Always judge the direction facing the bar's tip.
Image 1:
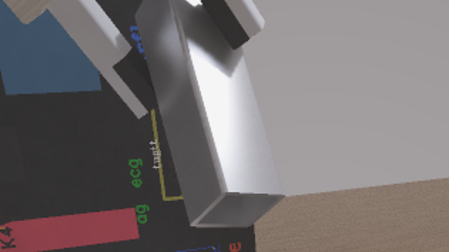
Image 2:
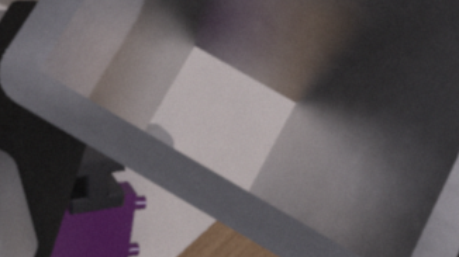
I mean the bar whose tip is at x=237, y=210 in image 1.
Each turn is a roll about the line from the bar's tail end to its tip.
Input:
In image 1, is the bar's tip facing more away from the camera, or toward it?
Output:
Toward
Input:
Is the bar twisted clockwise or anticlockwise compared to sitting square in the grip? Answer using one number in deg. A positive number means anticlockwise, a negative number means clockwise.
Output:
28
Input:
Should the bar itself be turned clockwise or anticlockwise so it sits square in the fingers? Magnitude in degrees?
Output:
Clockwise, 28 deg
